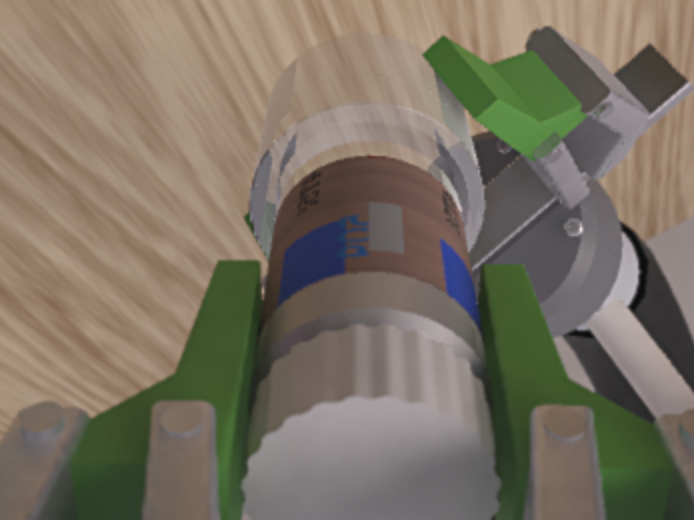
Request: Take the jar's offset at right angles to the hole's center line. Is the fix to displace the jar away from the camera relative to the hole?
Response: Yes
